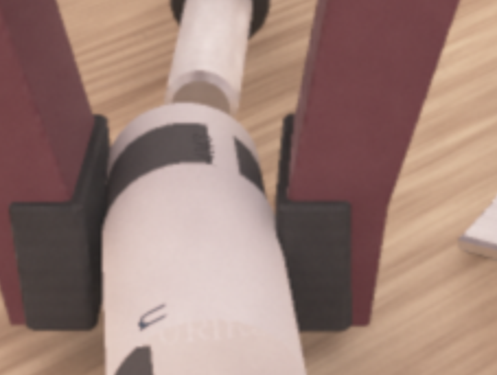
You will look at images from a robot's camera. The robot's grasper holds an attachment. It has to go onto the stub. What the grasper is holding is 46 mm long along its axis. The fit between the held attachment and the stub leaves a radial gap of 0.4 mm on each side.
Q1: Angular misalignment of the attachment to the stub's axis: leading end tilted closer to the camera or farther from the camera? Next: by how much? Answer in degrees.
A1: 2° farther
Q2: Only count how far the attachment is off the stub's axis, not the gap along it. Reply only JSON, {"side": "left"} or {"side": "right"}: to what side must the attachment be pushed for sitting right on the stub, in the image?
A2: {"side": "right"}
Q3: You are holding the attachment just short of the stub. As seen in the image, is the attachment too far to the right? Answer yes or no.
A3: No
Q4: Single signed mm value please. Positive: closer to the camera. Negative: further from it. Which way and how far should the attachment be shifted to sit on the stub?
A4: -2
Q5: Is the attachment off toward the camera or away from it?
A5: toward
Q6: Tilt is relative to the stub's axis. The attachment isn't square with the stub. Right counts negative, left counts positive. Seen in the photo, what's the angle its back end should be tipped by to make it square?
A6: 8°
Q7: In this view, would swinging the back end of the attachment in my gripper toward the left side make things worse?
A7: No
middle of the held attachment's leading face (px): (182, 171)
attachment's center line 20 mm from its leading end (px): (192, 259)
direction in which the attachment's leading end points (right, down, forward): [-0.10, -0.57, 0.81]
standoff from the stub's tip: 21 mm
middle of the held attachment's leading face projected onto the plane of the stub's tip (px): (197, 92)
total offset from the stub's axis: 2 mm
